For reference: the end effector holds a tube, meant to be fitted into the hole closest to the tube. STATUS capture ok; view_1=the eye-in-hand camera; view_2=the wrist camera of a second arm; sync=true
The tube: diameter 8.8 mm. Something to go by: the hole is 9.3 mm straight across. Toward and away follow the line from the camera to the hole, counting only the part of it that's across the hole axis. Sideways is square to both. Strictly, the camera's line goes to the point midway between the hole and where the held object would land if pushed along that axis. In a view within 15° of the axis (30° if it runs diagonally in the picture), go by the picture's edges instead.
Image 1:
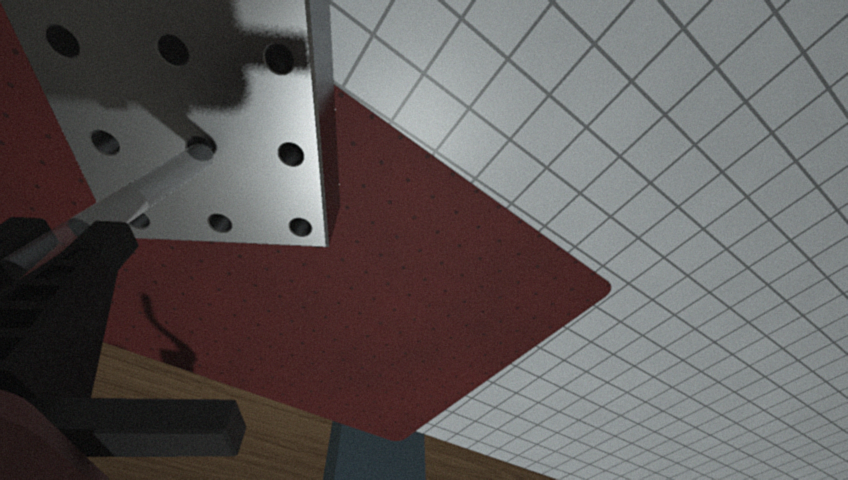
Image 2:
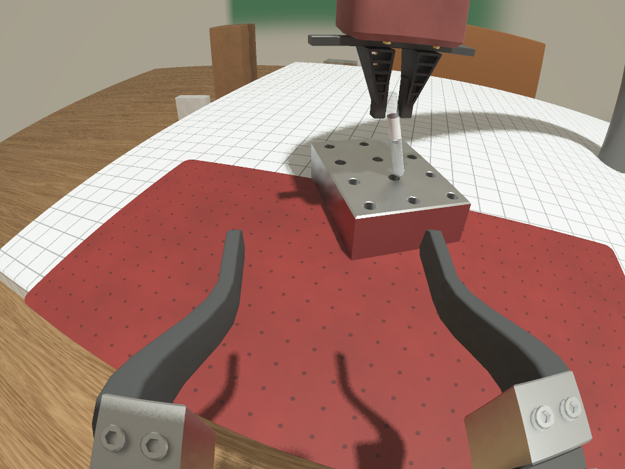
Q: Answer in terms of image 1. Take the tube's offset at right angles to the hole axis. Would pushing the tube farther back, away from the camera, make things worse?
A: No
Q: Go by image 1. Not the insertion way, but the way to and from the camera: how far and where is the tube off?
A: 2.8 mm too close to the camera
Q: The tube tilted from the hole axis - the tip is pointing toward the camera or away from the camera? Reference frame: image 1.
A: Toward
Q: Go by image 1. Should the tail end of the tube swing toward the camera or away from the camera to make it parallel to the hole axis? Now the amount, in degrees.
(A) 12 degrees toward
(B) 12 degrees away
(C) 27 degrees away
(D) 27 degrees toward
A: A
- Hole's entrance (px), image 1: (199, 148)
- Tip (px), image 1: (207, 151)
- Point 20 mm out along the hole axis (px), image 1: (173, 172)
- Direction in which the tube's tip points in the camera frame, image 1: [0.21, -0.60, 0.78]
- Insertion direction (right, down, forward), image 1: [-0.03, -0.59, 0.81]
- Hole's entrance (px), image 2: (394, 177)
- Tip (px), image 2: (398, 175)
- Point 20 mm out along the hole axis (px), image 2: (397, 154)
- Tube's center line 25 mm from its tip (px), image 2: (396, 148)
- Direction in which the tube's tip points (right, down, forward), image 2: [0.22, 0.71, 0.67]
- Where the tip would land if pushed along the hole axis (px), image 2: (398, 177)
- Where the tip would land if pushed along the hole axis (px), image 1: (209, 149)
